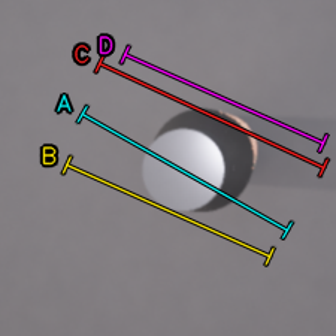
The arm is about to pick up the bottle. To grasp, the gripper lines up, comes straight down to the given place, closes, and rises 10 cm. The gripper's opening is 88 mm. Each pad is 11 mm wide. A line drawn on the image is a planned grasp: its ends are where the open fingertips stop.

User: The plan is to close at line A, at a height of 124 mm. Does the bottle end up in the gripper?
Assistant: Yes
